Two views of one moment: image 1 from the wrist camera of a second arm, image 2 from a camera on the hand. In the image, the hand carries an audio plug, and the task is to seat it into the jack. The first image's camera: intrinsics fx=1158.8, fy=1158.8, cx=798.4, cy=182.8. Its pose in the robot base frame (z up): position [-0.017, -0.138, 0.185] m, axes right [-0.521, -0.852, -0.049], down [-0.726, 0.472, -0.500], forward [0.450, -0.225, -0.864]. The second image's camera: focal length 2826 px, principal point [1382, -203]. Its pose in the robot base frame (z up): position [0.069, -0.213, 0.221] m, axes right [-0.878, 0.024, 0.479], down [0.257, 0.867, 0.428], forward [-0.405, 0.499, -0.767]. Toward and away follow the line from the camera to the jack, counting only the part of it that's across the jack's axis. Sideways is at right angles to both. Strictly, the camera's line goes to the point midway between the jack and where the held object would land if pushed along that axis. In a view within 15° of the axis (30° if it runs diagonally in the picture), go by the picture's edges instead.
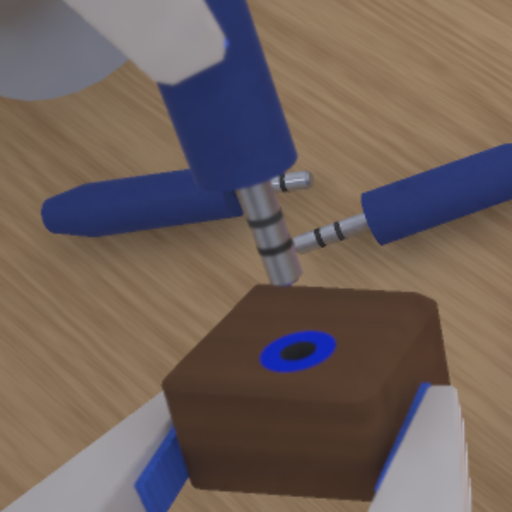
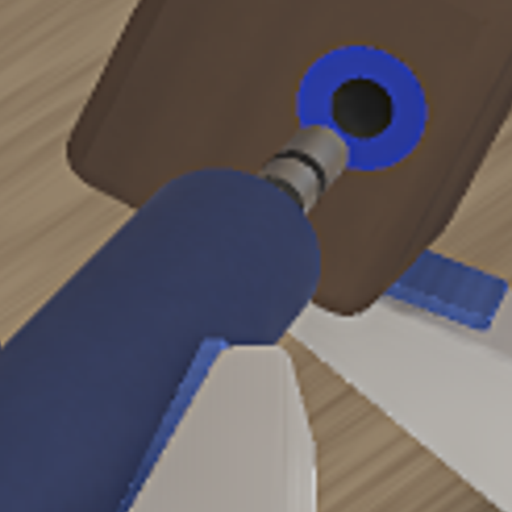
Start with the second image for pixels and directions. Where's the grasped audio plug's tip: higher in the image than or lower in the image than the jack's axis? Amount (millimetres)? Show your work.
Tip at [321, 149], jack at [362, 108]
Gap along the axis ≈ 10.0 mm
Pushed straight in, it lands at [380, 99]
Its miss has a component of 9.1 px up in the image
Scale that way ≈ 15.41 px/mm
Offset = 9.1 / 15.41 = 0.6 mm
Final answer: Higher, 0.6 mm
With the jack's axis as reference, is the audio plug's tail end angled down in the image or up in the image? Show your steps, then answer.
Tip at [321, 149]
30 mm back along its center line: [98, 398]
If it were straight, that would be at [92, 343]
The difference has a component of 56.4 px down in the image
At about 19.43 px/mm, that's 56.4 / 19.43 = 2.9 mm
Its tail end leans asin(2.9 / 30) = 6° that way, so its tip points up in the image
Final answer: Down
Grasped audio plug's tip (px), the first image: [287, 280]
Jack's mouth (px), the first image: [298, 351]
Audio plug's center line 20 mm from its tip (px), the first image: [228, 115]
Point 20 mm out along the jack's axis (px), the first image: [262, 195]
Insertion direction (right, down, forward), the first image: [0.00, 0.90, 0.45]
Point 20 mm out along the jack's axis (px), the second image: [233, 216]
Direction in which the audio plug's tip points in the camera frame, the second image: [0.00, -0.29, 0.96]
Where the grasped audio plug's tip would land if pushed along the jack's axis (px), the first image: [304, 355]
